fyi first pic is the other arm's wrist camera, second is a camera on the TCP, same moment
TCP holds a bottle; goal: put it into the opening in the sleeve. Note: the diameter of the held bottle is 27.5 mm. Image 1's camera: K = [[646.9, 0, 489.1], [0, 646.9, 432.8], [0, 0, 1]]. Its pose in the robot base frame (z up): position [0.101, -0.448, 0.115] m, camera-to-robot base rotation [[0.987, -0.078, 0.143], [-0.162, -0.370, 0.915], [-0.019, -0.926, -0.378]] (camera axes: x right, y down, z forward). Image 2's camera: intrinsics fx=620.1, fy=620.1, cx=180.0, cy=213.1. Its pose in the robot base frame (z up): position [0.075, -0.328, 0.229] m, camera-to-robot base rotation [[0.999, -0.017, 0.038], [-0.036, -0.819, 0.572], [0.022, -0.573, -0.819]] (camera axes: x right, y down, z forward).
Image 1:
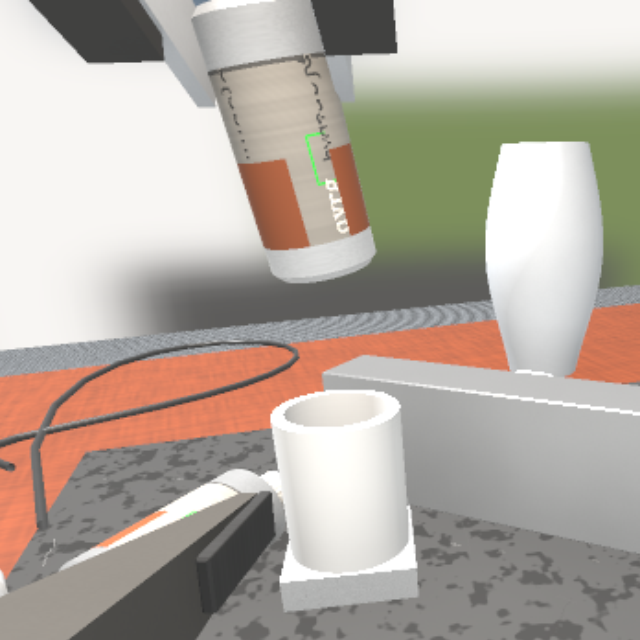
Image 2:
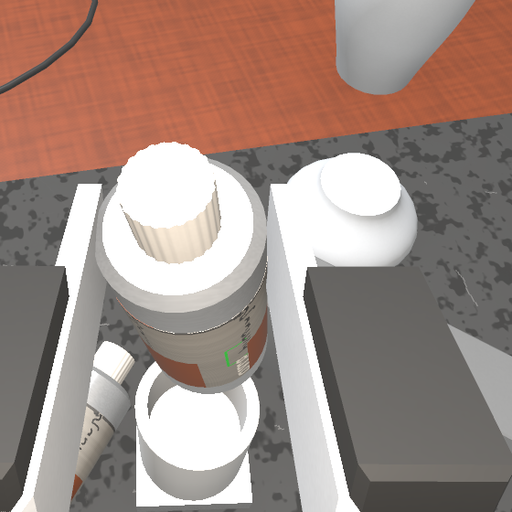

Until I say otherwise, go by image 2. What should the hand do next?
Tilt the bottle's top 7° right and 8° away from the camera, pivoting on its bottom. Shift the bottle 0.6 mm left and 3.9 mm toward the camera. Then guide it straight in.
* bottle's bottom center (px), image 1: (326, 268)
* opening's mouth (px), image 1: (336, 408)
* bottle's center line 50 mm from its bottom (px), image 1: (266, 52)
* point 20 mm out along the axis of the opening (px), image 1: (328, 339)
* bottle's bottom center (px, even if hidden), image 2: (209, 337)
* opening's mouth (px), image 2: (197, 404)
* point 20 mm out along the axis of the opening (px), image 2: (200, 379)
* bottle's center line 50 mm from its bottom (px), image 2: (184, 250)
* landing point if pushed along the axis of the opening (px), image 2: (201, 391)
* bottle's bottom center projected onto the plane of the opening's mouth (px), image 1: (341, 404)

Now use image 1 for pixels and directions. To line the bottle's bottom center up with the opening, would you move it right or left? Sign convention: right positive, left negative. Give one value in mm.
-1.7

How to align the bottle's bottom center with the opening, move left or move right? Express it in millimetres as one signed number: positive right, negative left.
-1.7

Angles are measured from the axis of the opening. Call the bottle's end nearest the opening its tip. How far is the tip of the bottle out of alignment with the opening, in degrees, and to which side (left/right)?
9 degrees, right
